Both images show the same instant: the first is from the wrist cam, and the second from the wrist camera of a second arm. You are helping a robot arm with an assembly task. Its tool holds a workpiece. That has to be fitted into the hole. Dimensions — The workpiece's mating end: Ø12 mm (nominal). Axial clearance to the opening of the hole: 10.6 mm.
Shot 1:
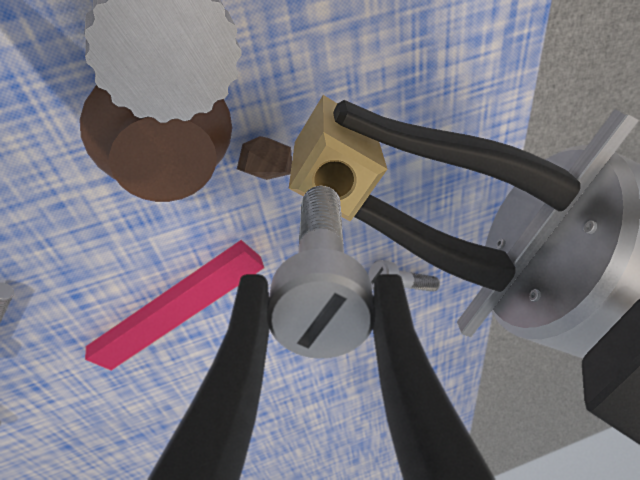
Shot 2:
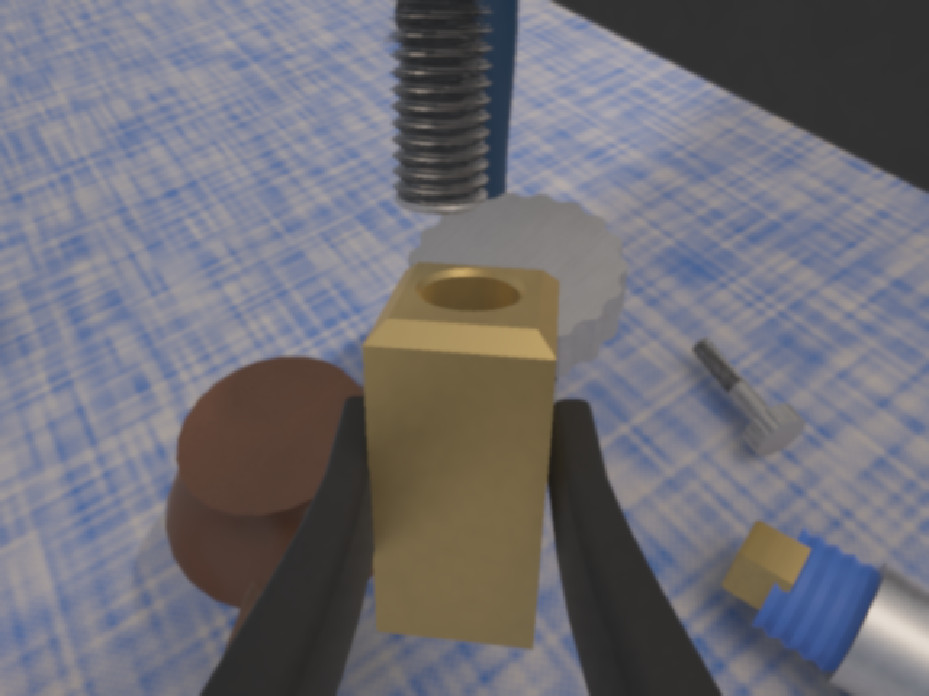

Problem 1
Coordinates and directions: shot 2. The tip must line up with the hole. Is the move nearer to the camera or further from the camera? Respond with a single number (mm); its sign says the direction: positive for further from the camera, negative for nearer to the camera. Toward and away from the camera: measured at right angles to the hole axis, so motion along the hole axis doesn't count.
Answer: -2.9
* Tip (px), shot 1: (321, 202)
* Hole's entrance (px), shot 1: (334, 180)
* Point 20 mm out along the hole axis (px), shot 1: (335, 208)
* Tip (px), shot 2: (440, 201)
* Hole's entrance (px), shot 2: (470, 288)
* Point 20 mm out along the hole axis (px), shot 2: (474, 130)
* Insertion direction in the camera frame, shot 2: [-0.02, 0.90, 0.44]
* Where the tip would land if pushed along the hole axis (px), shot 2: (440, 279)
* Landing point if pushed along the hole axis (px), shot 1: (321, 188)
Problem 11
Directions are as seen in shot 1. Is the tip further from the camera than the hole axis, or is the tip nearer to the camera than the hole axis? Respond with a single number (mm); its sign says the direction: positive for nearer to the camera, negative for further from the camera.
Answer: -2.4
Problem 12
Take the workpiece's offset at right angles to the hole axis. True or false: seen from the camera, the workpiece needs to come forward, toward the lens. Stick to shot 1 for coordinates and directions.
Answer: True
